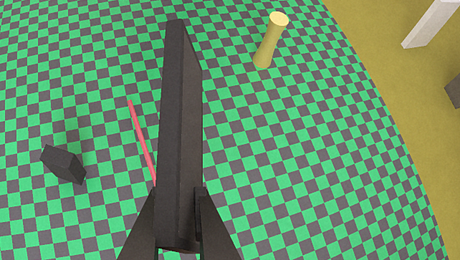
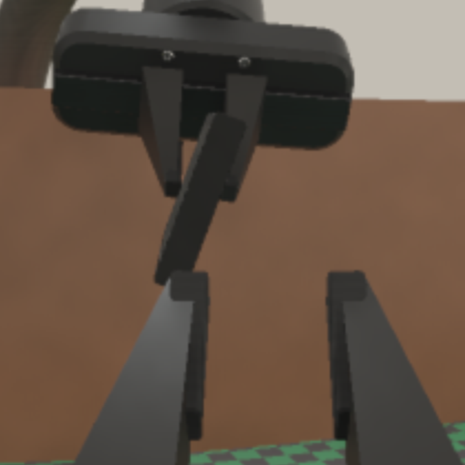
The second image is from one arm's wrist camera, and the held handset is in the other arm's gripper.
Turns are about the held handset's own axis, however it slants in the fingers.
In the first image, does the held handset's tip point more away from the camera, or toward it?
away
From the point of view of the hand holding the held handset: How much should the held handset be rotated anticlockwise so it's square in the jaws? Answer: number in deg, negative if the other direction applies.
-16
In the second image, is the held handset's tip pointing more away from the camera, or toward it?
toward
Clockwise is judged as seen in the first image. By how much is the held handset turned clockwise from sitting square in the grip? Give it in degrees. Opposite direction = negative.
-16
